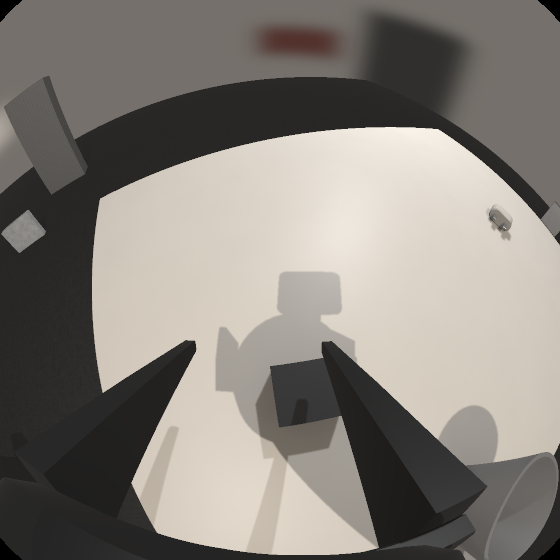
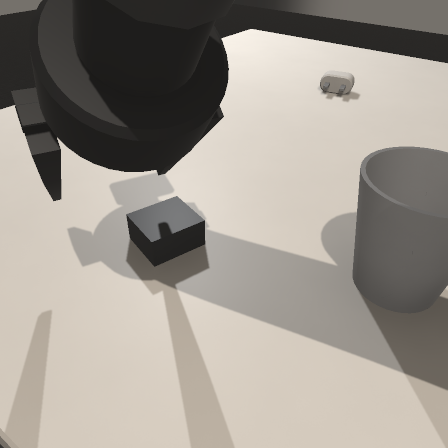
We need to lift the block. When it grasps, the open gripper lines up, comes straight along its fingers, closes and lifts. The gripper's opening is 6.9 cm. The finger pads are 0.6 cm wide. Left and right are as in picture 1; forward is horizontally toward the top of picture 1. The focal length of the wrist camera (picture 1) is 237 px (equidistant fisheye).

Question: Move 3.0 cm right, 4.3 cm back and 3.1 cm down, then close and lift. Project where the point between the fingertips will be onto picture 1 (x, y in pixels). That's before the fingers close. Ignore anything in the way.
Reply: [308, 424]

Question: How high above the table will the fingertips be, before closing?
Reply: 1.7 cm

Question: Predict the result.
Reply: A finger catches its edge, and pushes it aside.
